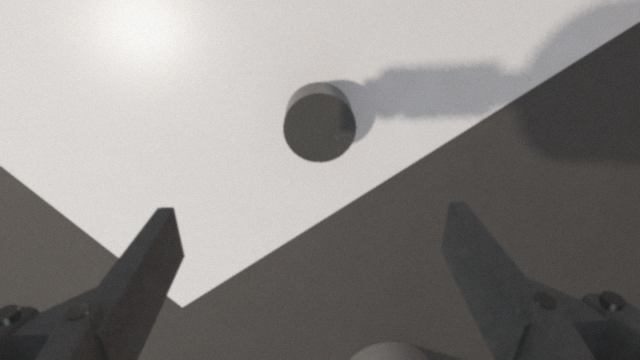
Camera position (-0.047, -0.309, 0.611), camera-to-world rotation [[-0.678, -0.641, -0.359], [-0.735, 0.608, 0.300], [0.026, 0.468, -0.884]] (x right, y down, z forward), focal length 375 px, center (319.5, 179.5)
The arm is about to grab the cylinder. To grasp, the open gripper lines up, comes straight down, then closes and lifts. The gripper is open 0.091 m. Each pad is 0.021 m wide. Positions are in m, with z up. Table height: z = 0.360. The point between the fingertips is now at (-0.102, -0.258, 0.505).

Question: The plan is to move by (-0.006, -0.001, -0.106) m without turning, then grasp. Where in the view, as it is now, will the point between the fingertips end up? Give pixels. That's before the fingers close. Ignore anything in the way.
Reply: (319, 131)

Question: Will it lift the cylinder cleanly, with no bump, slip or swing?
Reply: No
